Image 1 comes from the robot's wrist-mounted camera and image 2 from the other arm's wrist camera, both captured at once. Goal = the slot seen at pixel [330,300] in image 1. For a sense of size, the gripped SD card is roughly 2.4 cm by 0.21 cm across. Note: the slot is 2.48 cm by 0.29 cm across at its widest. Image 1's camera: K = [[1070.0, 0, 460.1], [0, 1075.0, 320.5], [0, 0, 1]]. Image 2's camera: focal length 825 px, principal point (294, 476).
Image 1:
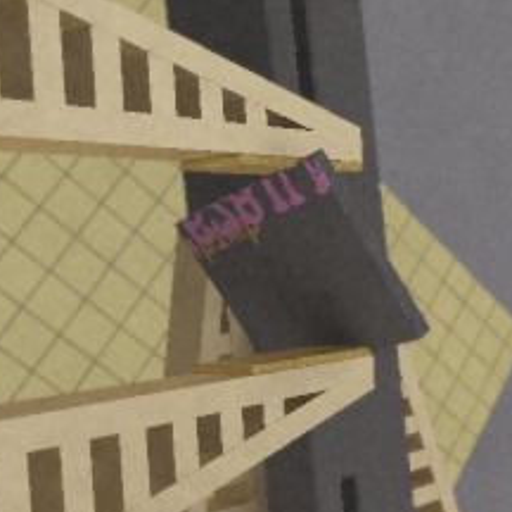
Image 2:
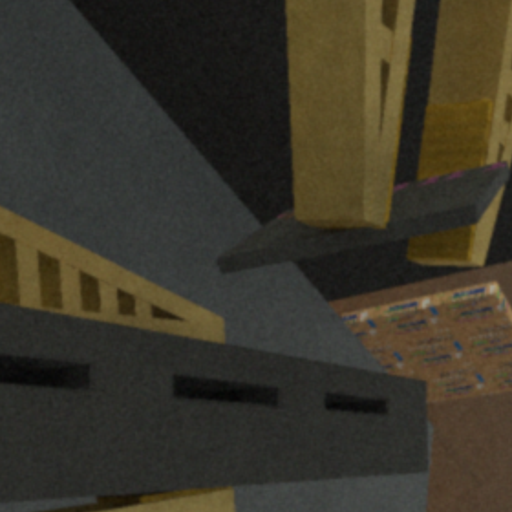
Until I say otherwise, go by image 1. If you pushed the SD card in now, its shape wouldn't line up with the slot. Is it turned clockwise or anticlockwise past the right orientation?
It's turned anticlockwise past it.
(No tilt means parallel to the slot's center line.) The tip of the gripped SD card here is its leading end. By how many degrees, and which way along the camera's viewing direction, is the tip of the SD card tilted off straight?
3° away from the camera
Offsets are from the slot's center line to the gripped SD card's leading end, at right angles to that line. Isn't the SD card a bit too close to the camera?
Yes
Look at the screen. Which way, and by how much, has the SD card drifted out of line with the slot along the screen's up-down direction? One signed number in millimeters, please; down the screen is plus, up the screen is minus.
-3 mm
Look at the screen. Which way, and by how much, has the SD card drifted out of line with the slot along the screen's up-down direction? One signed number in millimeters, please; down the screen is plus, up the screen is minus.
-3 mm
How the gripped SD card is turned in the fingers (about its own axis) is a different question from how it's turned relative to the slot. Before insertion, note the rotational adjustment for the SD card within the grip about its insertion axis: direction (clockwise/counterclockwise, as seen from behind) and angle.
Clockwise, 28°
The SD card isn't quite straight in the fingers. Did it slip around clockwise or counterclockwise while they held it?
It slipped around counterclockwise, 28 degrees.
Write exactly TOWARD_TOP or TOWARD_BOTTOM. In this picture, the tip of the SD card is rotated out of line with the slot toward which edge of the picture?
TOWARD_BOTTOM
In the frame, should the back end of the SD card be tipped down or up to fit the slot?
down
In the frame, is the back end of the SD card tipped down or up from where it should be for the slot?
up
